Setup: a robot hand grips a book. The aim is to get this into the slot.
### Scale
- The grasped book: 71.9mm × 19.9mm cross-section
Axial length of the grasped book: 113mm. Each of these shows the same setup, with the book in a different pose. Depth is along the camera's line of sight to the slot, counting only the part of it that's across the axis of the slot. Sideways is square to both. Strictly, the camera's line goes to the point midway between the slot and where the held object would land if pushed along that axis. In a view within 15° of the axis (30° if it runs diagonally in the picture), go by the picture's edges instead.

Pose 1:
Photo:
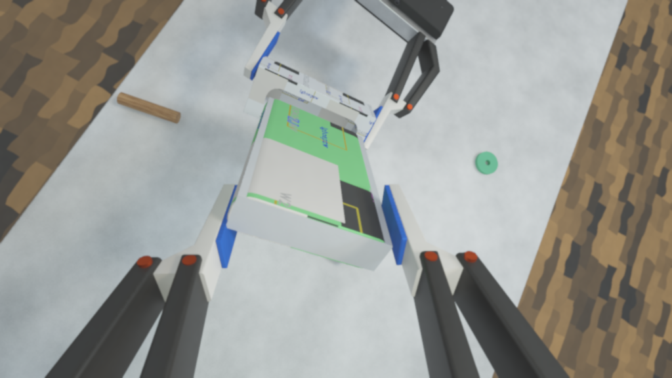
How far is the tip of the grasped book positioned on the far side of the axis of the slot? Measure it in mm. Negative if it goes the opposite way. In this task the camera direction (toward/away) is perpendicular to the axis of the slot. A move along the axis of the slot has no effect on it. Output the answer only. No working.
-0.1
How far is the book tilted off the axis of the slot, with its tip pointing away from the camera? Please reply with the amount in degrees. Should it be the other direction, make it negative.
0
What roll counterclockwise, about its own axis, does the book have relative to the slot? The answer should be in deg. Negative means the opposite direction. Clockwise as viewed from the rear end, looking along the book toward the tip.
0
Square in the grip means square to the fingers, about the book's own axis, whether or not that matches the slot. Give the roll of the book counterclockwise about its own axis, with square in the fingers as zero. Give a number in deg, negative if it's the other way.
-24
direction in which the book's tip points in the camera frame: [-0.06, -0.57, 0.82]
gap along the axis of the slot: 19.2 mm

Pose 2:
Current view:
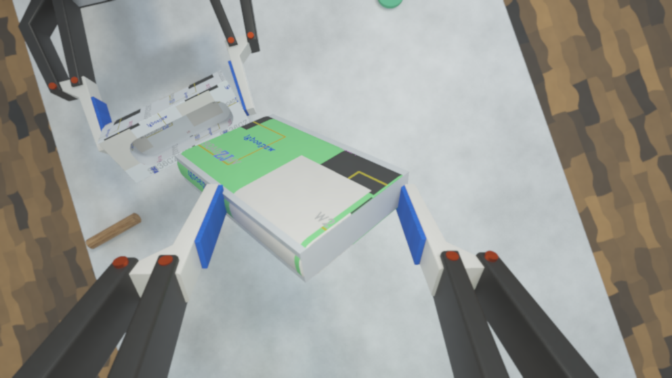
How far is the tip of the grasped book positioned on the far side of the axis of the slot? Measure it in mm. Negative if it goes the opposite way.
-1.9
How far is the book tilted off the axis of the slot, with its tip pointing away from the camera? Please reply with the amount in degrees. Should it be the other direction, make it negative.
1
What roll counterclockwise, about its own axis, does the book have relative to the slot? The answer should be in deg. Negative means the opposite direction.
-14
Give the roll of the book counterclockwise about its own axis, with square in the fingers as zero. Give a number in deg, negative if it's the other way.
8
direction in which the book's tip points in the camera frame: [-0.71, -0.39, 0.59]
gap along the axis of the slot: 36.8 mm

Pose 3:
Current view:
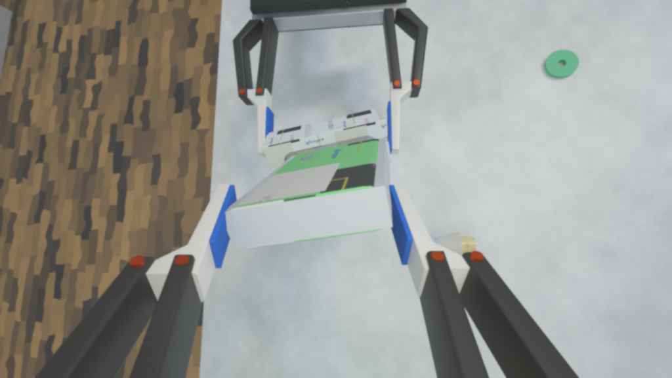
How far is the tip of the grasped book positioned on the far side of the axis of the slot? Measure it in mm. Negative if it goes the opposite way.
-2.0
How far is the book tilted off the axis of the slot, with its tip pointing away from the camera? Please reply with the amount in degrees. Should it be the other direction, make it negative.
13
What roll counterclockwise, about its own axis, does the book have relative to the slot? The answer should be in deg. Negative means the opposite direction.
1
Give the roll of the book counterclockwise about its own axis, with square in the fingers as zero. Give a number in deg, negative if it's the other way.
14
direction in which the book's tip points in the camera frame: [0.14, -0.32, 0.94]
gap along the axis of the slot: 9.7 mm

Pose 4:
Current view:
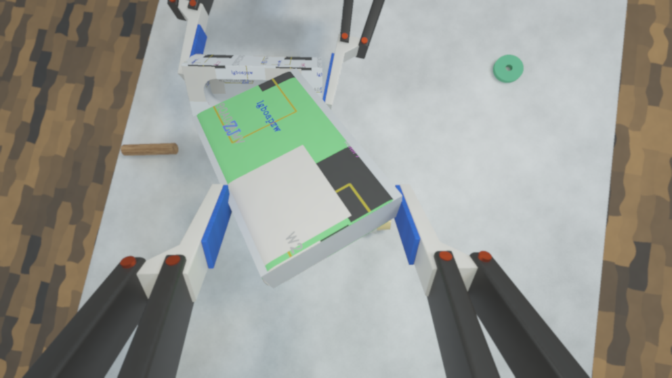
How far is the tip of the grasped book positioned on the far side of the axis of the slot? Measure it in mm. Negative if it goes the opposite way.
-2.8
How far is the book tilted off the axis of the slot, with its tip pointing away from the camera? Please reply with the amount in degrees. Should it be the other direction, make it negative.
-2
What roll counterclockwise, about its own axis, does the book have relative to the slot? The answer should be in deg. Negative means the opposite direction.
16
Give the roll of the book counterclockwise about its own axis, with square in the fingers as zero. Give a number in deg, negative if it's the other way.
12
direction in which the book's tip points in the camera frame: [-0.49, -0.71, 0.51]
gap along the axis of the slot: 26.3 mm
